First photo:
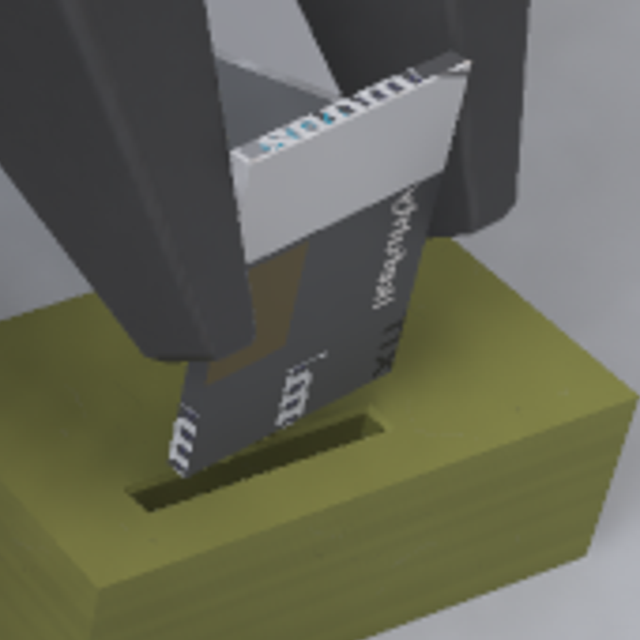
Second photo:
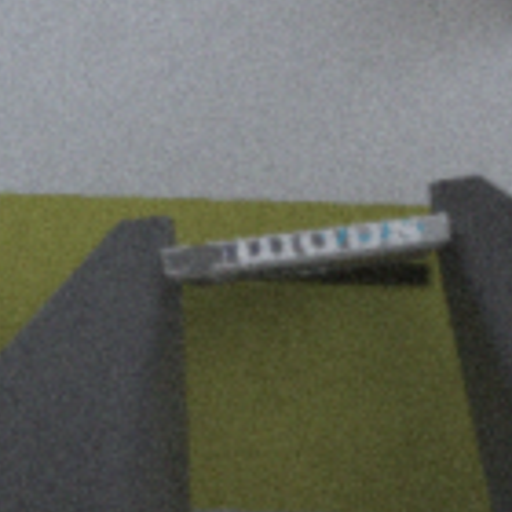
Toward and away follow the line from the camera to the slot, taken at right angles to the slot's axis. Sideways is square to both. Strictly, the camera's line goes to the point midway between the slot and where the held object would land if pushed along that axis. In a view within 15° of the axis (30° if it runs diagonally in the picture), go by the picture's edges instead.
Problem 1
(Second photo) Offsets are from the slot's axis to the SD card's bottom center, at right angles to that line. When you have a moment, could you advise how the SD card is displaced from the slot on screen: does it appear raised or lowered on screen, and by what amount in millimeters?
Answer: Raised, 0.6 mm

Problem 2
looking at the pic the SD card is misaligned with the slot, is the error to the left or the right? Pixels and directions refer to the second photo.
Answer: to the left

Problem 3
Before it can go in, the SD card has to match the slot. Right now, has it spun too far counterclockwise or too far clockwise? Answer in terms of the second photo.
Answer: counterclockwise

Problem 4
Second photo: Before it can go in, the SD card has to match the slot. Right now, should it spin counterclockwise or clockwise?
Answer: clockwise

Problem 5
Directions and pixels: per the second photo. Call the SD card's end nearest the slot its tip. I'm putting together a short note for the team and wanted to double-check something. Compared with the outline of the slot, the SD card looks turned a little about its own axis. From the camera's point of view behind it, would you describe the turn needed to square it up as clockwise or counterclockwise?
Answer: Clockwise
